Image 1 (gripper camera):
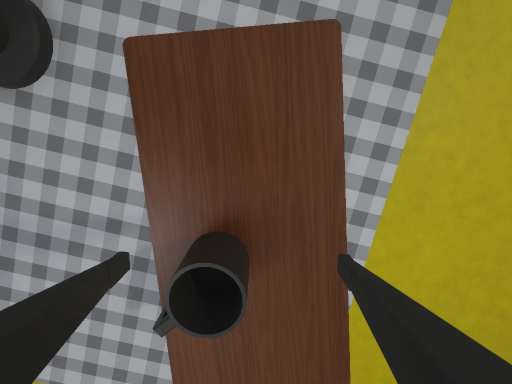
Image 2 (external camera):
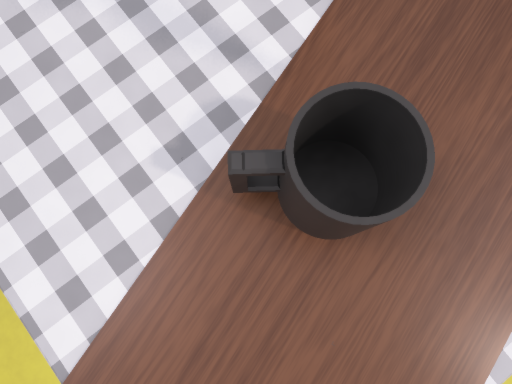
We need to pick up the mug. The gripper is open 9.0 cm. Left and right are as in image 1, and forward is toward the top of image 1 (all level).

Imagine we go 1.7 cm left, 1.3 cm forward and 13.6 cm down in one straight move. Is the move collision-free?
Yes.
